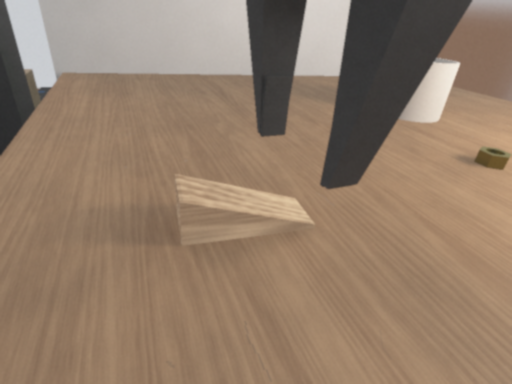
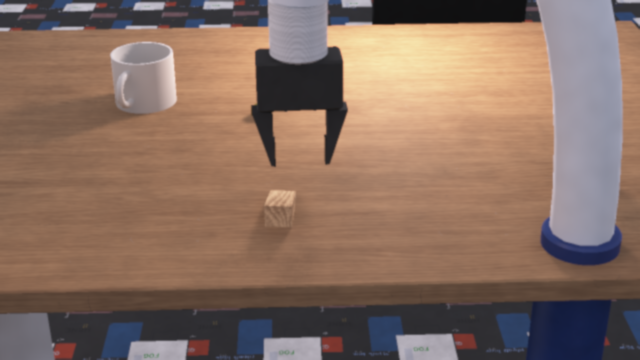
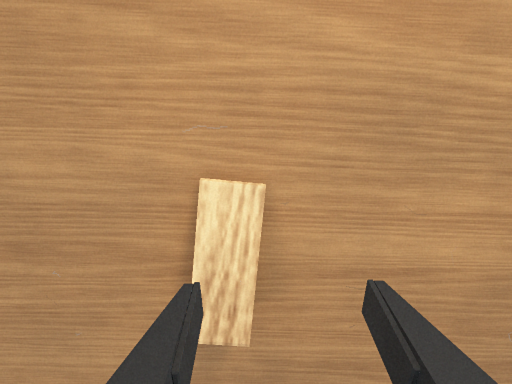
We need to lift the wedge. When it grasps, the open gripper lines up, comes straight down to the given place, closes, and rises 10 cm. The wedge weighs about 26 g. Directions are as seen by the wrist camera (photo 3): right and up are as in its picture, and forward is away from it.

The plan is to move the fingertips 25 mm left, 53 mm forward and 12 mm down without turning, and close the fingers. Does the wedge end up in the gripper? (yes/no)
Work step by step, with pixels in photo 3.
Open fingertips: [173, 285] and [282, 284]
Their height above the table: 11 mm
Way in: clear.
The fingers overlap it by 13 mm from their tips.
Width at the pads: 34 mm
Once gripped, the pads press on it about 5° from head-on.
Weight: about 26 g
Center of mass: [225, 276], 6 mm horizontally from the middle of where it's gripped
The pads can hold that.
Answer: yes
